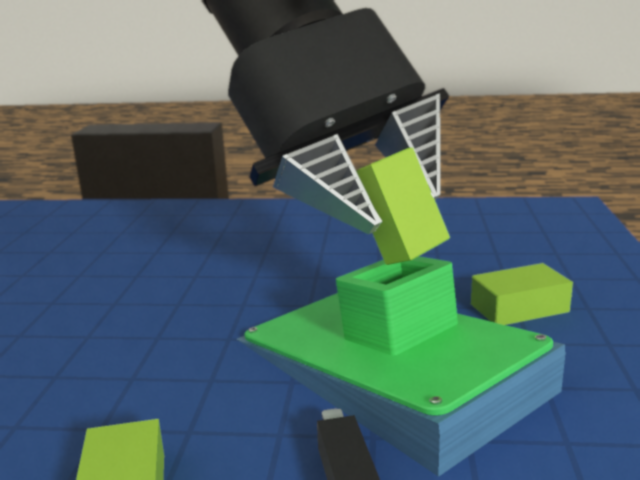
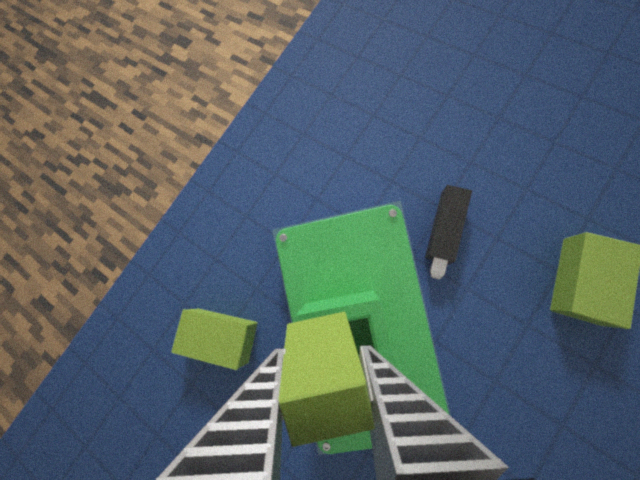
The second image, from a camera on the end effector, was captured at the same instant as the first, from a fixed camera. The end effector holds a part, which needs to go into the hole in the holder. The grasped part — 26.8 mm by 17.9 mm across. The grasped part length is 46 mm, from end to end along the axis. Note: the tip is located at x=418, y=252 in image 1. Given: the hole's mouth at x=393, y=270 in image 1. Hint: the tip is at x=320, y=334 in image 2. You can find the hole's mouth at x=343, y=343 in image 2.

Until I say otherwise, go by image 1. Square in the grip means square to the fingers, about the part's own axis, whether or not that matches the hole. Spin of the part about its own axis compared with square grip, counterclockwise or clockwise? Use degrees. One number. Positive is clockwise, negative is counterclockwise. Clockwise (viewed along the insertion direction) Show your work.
Across its tip, its midline runs from x=399, y=262 to x=436, y=241
Square in the fingers, that would run from x=396, y=263 to x=439, y=241
So it's rolled about 12° counterclockwise
Answer: -12
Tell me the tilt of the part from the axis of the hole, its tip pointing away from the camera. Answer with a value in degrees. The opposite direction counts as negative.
-8
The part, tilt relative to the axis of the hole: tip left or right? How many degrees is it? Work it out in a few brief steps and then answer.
Tip at x=418, y=252
30 mm back along its center line: x=393, y=192
If it were straight, that would be at x=410, y=188
The difference has a component of 17.8 px left
At about 2.22 px/mm, that's 17.8 / 2.22 = 8.0 mm
Its tail end leans asin(8.0 / 30) = 15° that way, so its tip points right
Answer: right, 15°
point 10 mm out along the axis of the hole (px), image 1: x=391, y=250
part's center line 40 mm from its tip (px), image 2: x=326, y=401
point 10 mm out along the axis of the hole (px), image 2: x=342, y=350
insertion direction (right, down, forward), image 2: [0.11, 0.03, 0.99]
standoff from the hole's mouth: 7.6 mm
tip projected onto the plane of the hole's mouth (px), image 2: x=321, y=329
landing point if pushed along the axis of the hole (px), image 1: x=419, y=267
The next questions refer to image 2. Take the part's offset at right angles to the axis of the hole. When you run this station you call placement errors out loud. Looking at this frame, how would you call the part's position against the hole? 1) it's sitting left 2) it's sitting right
1
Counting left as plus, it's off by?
11.6 mm
